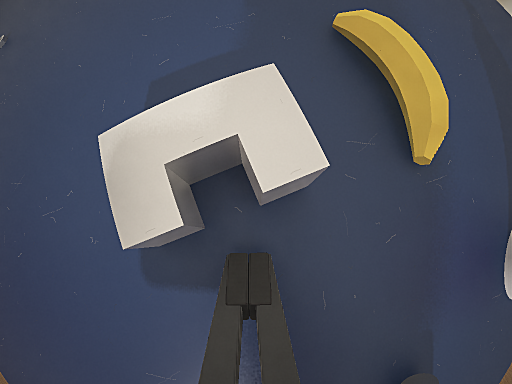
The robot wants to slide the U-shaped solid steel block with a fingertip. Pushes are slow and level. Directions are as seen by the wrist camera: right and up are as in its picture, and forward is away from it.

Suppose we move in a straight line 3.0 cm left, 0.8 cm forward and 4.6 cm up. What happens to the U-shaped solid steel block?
It slides, and turns clockwise by about 25° (seen from above).
